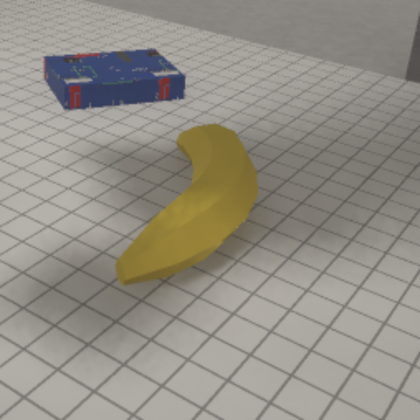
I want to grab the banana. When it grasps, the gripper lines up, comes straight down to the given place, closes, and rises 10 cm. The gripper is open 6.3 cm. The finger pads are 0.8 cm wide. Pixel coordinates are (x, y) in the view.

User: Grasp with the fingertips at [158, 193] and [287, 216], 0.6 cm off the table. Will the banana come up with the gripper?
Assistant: Yes.
